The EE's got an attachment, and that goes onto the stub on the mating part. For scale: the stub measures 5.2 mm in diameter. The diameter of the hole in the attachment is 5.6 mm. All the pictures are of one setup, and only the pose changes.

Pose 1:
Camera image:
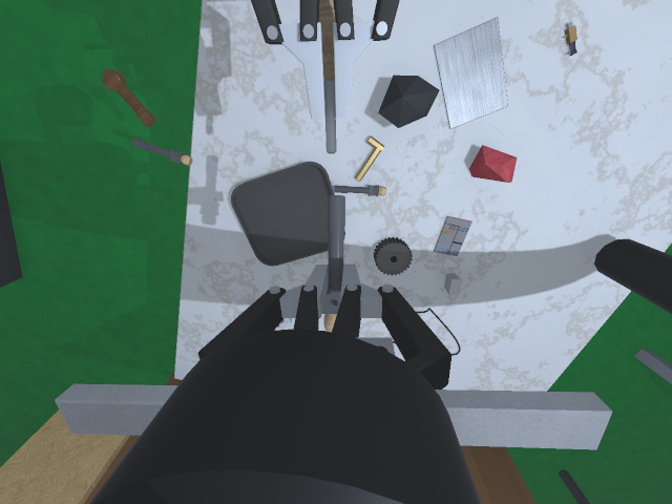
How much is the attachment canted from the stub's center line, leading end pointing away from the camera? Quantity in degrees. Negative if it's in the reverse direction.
-0.1

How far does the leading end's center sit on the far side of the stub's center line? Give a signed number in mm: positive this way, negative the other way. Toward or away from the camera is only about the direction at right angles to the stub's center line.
+3.1
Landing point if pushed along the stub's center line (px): (334, 154)
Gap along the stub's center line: 21.4 mm

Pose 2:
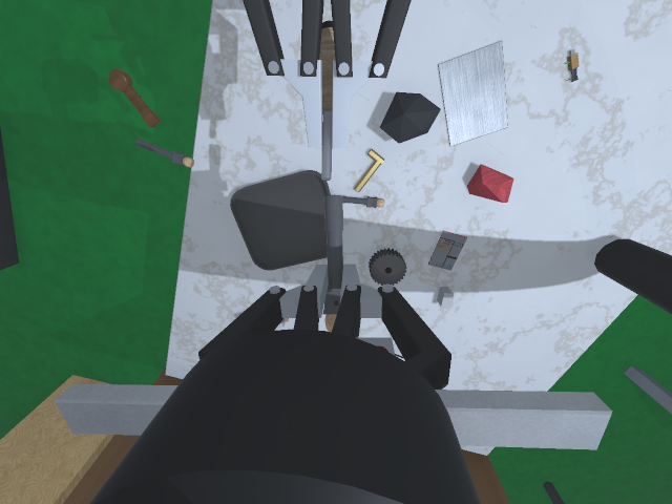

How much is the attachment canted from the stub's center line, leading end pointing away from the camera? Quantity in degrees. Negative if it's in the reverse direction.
+0.2
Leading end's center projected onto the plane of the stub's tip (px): (333, 180)
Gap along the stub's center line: 8.4 mm

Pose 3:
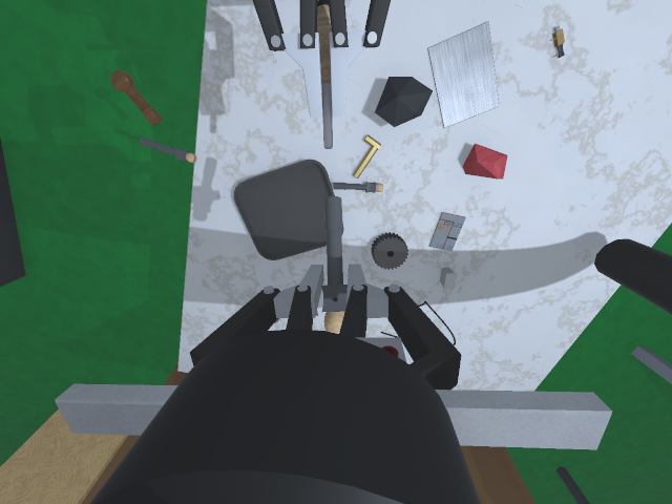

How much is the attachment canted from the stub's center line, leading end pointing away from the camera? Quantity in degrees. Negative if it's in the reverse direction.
+13.6

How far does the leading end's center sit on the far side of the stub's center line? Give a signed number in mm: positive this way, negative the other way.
-2.8
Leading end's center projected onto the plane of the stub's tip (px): (331, 146)
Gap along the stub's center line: 28.7 mm

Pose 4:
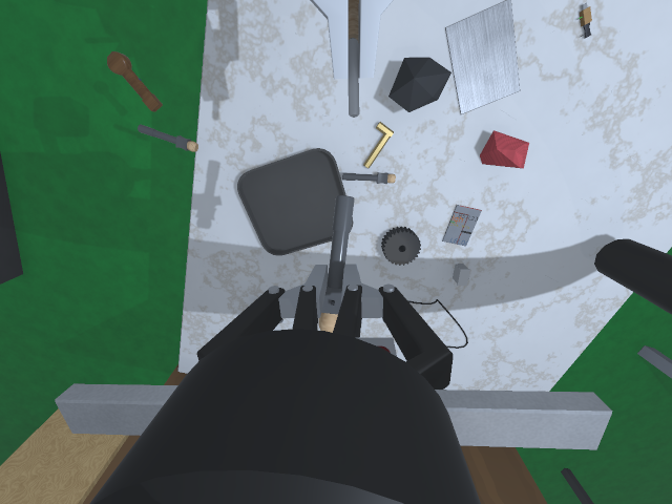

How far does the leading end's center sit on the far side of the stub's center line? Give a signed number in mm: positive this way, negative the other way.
+7.3
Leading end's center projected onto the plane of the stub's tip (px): (343, 122)
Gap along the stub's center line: 37.8 mm

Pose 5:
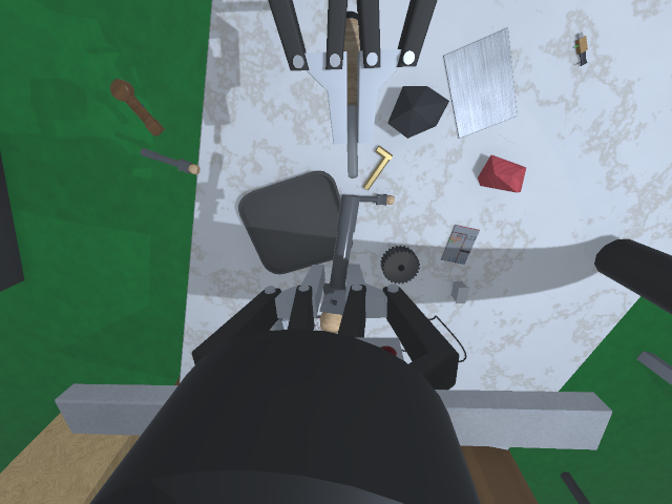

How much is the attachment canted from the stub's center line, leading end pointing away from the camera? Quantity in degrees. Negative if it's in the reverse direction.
-0.9
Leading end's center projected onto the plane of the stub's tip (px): (350, 179)
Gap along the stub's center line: 9.1 mm

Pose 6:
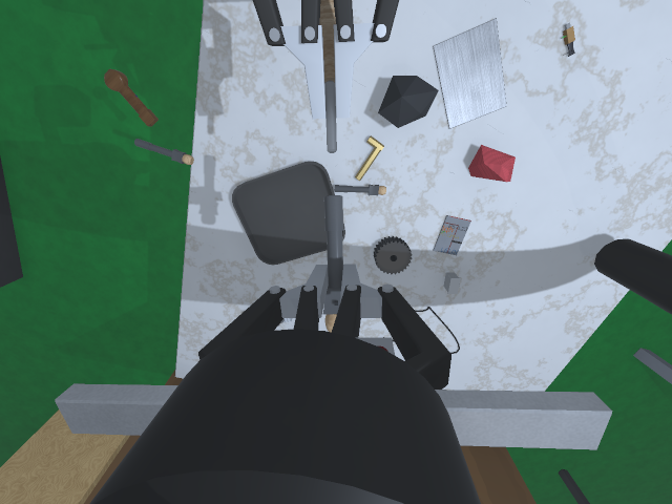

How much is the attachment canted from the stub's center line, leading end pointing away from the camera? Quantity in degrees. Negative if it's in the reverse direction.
0.0

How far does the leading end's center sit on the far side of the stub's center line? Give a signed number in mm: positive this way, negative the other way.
0.0
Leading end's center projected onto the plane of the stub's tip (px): (332, 152)
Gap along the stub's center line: 22.7 mm

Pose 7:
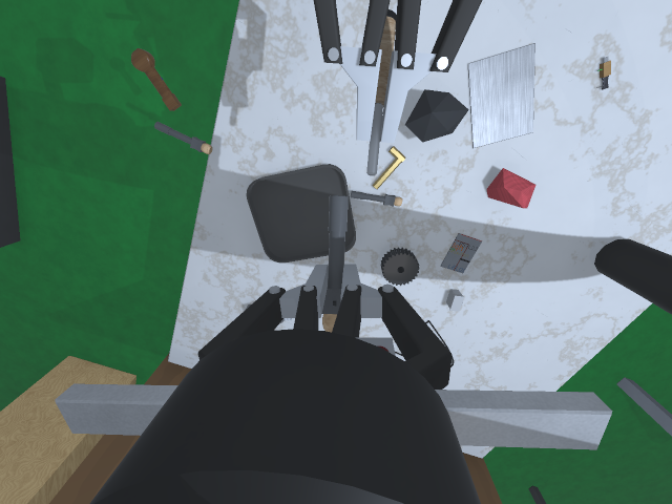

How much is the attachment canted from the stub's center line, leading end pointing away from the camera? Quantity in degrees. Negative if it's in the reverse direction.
-1.4
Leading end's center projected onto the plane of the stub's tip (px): (340, 173)
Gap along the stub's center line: 11.9 mm

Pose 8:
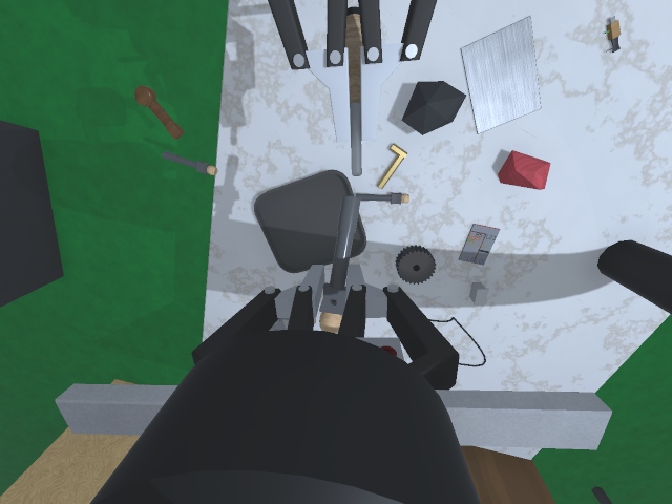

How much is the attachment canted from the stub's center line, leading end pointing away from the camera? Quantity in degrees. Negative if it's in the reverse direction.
-1.0
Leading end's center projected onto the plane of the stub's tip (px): (351, 178)
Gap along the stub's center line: 9.7 mm
